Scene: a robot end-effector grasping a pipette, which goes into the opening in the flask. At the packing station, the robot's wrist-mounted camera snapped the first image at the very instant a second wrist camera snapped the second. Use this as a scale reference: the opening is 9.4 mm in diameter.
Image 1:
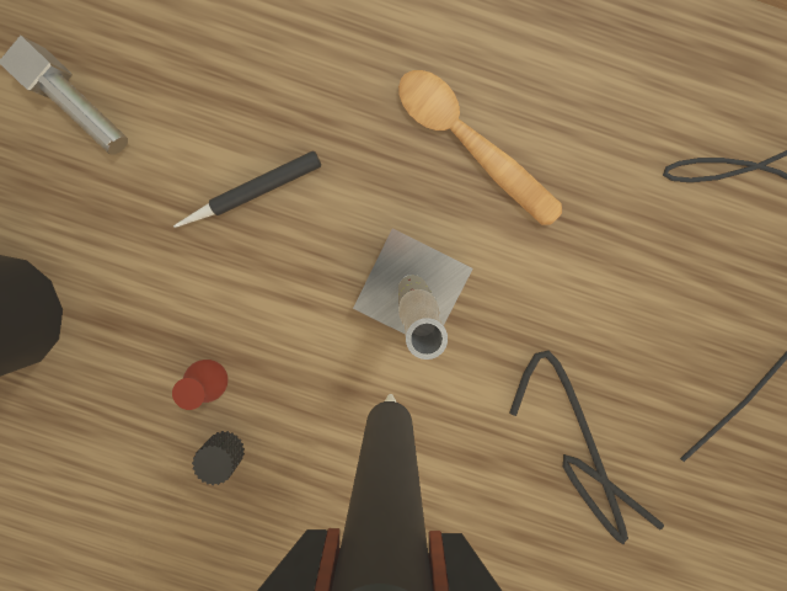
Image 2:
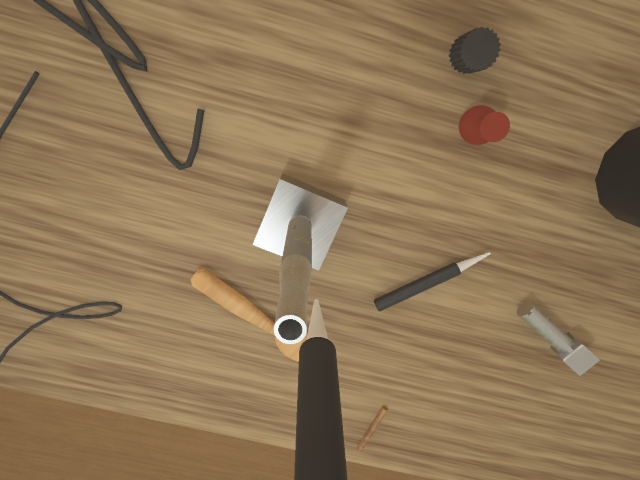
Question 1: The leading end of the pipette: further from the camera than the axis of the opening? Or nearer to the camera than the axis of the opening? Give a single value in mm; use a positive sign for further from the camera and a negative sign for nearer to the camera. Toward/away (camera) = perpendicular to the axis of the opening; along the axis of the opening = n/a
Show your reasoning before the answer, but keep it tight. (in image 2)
Image 2: leading end at (316, 300), opening at (290, 329)
Image 1: leading end at (390, 396), opening at (426, 338)
Let g be the gap along the axis, d the offset away from image 2's camera, and s the offset to the right in image 2
s ≈ 9.1 mm
In image 2 it looks -10.7 mm out along the axis: 0.51 g + 0.86 d - 0.05 s = -10.7
In image 1 it looks 13.1 mm out along the axis: 0.21 g - 0.91 d - 0.36 s = 13.1
Solving: g = 7.4 mm, d = -16.3 mm
Answer: -16.3
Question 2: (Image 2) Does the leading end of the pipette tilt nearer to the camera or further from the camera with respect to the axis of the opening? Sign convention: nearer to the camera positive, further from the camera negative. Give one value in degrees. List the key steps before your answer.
If it were straight, the pipette would be seen about 27° from end-on
It's seen about 32° from end-on
Its rear end leans 32 - 27 = 5° further from the camera, so its leading end points nearer to the camera
Answer: 5
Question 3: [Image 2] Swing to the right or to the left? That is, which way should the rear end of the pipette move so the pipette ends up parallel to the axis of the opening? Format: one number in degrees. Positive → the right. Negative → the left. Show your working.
Leading end at (316, 300)
50 mm back along its center line: (319, 412)
If it were straight, that would be at (318, 397)
The difference has a component of 1.1 px to the right
At about 4.2 px/mm, that's 1.1 / 4.2 = 0.3 mm
Its rear end leans asin(0.3 / 50) = 0° that way
Answer: 0
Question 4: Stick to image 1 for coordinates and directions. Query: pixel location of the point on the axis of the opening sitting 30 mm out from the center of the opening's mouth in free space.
(434, 364)
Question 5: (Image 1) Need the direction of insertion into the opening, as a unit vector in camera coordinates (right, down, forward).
[0.02, -0.11, 0.99]
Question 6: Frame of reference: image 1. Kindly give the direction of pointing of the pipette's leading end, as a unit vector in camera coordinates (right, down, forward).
[0.02, -0.02, 1.00]
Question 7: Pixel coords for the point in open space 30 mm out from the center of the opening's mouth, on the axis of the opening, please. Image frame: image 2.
(285, 380)
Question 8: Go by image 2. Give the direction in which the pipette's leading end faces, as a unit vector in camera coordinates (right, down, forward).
[-0.01, -0.39, 0.92]
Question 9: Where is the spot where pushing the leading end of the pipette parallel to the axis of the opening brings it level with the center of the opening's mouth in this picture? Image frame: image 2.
(316, 291)
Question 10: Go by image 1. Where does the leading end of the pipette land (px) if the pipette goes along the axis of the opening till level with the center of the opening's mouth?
(390, 388)
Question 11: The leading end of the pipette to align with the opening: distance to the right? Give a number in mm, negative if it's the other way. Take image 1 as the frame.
10.7
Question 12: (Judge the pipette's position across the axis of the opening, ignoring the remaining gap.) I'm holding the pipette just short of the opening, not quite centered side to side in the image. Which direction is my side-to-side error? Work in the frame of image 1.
Leftward.
